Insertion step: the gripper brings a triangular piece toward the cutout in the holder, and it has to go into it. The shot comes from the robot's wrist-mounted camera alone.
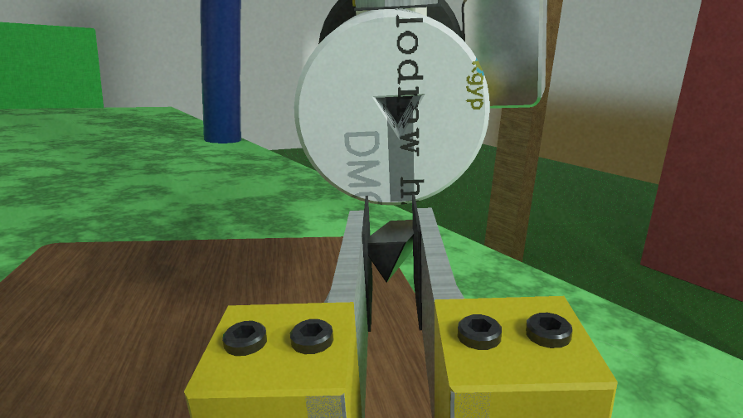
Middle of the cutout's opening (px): (398, 110)
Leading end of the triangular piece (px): (409, 230)
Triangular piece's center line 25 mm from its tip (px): (387, 252)
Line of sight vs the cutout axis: 12 degrees
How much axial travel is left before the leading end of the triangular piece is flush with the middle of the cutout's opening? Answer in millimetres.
Hard to tell when looking along the axis: about 2 to 15 mm. A look from the side would settle it.
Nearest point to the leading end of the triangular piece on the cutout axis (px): (399, 114)
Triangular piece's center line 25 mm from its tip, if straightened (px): (416, 282)
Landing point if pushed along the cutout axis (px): (408, 223)
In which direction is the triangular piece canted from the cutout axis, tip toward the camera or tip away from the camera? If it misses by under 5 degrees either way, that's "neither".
Away
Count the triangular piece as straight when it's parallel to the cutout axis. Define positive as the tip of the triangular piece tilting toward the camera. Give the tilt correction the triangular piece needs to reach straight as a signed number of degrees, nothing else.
17
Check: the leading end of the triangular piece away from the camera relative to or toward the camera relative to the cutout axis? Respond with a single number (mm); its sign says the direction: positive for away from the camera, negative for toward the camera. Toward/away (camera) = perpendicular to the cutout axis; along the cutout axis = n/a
+30.2
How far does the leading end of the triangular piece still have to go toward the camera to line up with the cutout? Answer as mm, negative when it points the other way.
+30.2
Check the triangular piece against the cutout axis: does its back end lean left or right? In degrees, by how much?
Left, 12 degrees
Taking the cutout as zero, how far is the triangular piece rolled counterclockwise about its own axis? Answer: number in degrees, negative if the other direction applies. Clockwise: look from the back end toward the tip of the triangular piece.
+5
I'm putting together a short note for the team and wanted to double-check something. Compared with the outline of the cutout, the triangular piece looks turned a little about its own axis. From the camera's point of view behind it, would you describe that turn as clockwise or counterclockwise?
Counterclockwise
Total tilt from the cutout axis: 20 degrees
